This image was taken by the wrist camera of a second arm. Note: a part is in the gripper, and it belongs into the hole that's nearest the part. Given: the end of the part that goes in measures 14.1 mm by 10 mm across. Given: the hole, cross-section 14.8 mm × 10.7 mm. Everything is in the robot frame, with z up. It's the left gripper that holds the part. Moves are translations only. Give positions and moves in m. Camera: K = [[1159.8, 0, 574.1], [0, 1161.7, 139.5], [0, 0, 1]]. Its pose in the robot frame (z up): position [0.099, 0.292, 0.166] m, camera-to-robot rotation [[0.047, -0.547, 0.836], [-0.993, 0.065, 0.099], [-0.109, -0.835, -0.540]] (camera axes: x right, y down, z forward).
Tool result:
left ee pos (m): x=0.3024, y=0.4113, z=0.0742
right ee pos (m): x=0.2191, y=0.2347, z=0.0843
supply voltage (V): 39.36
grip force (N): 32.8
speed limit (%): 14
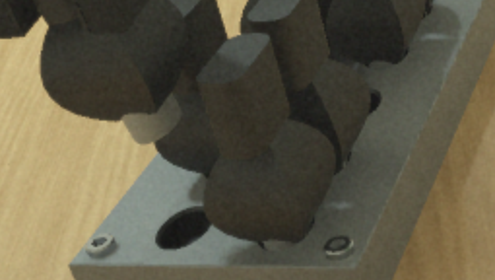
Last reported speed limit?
14%
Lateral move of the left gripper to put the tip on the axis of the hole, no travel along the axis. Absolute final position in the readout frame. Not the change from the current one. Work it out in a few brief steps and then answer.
Now at x=0.3024, y=0.4113, z=0.0742
Move by x=0.0012, y=0.0030, z=0.0000
x: 0.3024 + 0.0012 = 0.3036
y: 0.4113 + 0.0030 = 0.4143
z: 0.0742 + 0.0000 = 0.0742
=> x=0.3036, y=0.4143, z=0.0742
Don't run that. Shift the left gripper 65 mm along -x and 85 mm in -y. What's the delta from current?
x=-0.0650, y=-0.0850, z=0.0000
